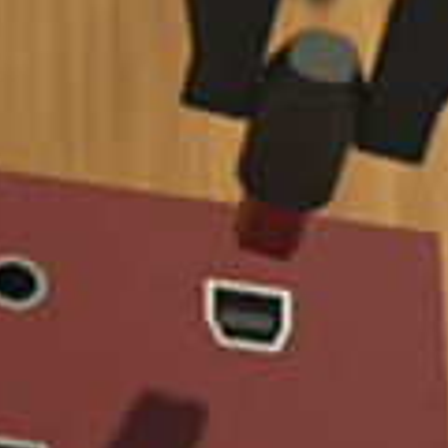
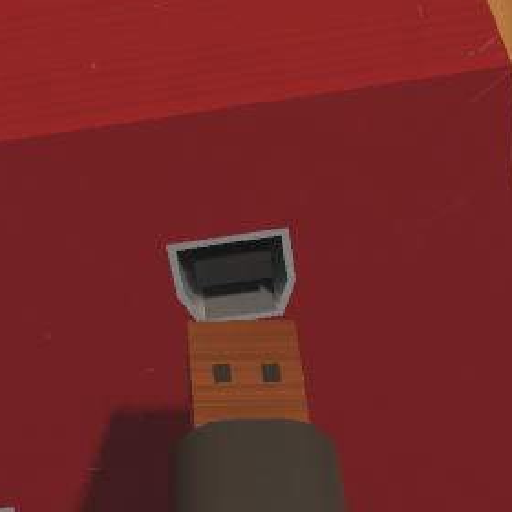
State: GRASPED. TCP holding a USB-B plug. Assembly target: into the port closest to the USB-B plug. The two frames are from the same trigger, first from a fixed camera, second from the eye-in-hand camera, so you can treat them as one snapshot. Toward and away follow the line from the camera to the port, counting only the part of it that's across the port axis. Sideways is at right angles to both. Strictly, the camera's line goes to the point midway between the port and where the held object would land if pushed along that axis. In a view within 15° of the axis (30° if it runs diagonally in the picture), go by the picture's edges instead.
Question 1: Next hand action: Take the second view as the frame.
Turn the USB-B plug 10° counterclockwise, as seen from its rear end. Move the USB-B plug 3.3 mm away from the camera. Then guide it straight in.
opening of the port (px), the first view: [248, 316]
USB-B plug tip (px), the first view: [266, 234]
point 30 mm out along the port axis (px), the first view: [298, 161]
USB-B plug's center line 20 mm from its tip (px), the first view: [300, 128]
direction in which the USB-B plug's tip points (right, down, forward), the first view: [-0.05, 0.71, 0.70]
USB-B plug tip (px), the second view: [239, 354]
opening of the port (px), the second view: [234, 279]
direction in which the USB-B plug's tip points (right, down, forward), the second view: [-0.04, -0.52, 0.86]
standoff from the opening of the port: 12.1 mm
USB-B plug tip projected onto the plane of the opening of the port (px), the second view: [228, 249]
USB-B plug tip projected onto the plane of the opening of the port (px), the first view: [247, 295]
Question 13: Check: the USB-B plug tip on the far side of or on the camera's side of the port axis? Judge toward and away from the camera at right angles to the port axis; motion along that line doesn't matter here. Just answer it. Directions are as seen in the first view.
far side
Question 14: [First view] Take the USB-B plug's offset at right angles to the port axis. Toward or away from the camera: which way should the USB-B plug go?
Toward the camera
